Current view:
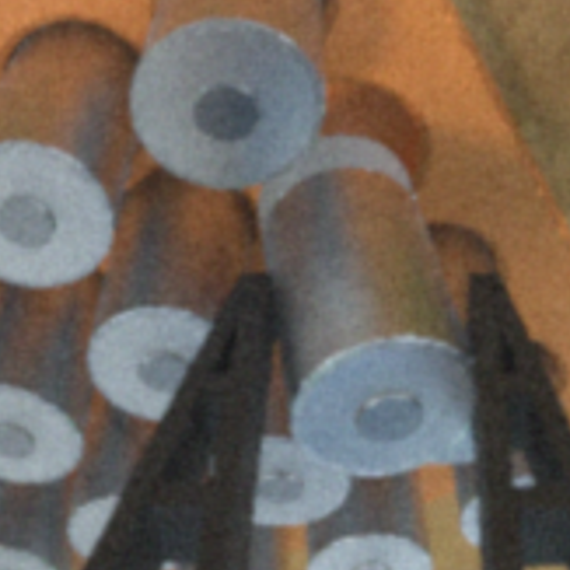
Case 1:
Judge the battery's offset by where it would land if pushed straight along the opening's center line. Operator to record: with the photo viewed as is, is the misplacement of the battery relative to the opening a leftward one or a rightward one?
Leftward
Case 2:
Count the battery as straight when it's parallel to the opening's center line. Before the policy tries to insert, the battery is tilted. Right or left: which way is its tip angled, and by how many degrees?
Left, 6.5 degrees
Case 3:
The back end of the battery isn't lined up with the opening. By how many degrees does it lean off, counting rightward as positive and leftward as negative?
+6.5°
